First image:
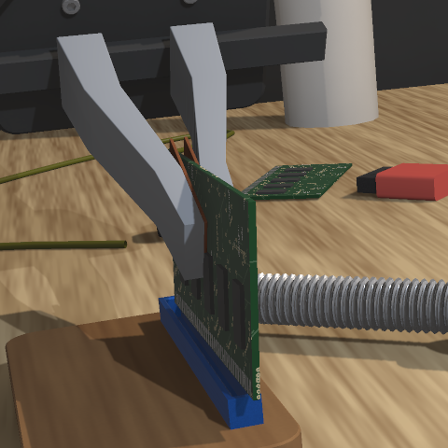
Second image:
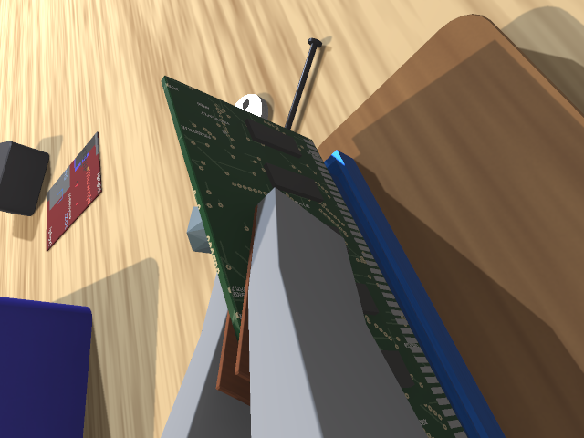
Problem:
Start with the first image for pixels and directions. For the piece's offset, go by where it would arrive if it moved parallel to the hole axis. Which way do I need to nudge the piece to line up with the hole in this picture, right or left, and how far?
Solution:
Left, 2.1 mm
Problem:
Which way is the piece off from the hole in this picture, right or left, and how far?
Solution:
Right, 2.1 mm
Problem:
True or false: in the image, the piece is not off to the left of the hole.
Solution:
True
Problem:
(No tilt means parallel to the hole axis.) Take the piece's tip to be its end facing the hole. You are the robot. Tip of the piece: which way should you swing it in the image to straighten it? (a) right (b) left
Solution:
a
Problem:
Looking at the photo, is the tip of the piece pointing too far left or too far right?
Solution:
It's pointing too far left.
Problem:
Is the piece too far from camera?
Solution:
No
